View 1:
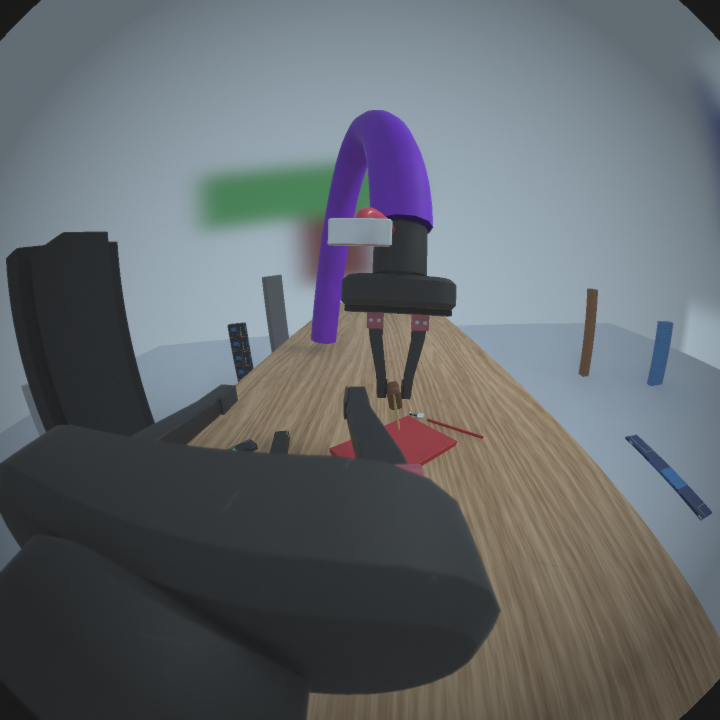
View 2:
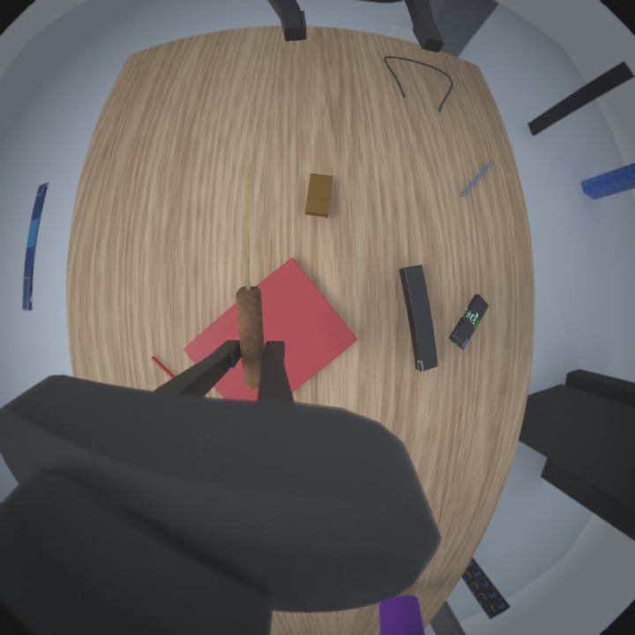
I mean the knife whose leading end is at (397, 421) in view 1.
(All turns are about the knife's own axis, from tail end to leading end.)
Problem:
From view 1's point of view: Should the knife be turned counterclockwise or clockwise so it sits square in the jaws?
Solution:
Clockwise
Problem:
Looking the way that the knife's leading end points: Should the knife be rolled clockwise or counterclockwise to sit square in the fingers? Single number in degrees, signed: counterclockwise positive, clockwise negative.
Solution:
13
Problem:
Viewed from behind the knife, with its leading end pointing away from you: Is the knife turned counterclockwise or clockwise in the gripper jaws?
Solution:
Clockwise
